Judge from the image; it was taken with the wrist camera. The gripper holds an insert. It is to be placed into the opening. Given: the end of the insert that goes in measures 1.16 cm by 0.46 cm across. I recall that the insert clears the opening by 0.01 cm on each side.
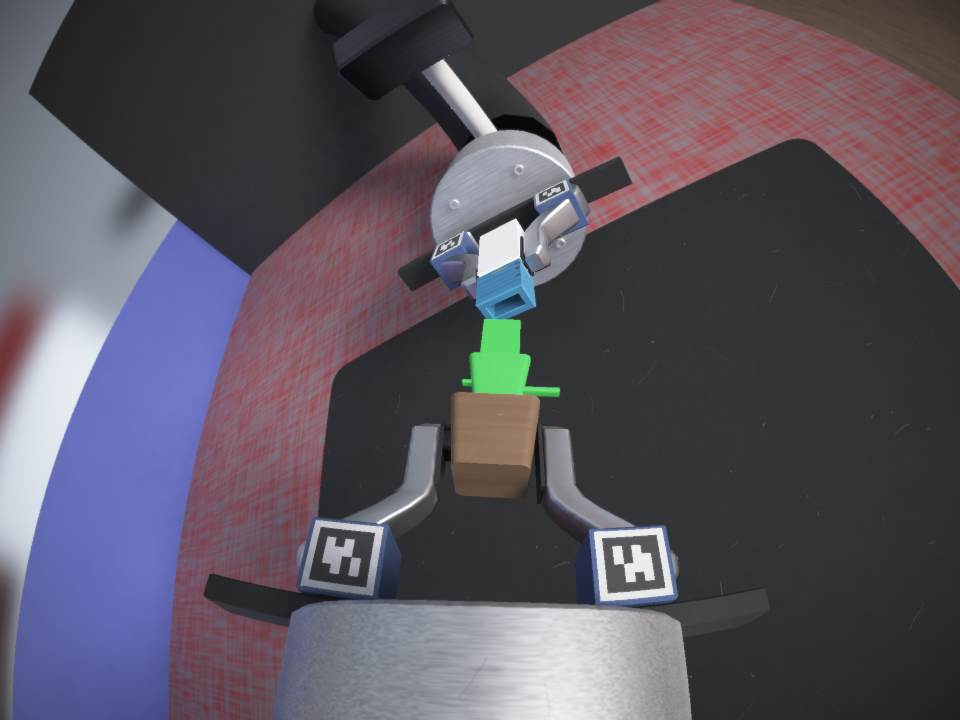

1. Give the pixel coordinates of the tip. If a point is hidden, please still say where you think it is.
(502, 324)
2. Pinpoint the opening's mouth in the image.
(505, 306)
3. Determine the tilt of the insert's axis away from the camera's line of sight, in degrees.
41°
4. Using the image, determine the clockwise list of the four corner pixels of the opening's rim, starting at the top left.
(486, 308), (518, 294), (525, 304), (494, 318)
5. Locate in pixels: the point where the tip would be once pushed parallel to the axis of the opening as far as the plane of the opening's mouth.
(502, 312)
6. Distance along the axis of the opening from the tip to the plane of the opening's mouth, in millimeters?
7 mm
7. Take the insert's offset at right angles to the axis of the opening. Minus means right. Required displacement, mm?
-1 mm
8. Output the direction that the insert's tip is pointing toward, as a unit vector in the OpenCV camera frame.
[0.08, -0.72, 0.69]
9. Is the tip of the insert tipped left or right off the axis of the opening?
right
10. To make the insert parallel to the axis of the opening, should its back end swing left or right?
right
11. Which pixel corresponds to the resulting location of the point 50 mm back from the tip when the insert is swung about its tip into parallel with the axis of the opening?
(503, 455)
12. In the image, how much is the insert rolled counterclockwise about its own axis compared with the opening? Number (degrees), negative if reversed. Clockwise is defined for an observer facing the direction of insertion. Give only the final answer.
-30
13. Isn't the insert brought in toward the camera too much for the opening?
No
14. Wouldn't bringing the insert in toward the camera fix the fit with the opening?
Yes
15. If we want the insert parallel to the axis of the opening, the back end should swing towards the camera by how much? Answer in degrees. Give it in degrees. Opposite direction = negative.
+2
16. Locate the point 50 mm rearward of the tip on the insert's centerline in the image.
(492, 458)
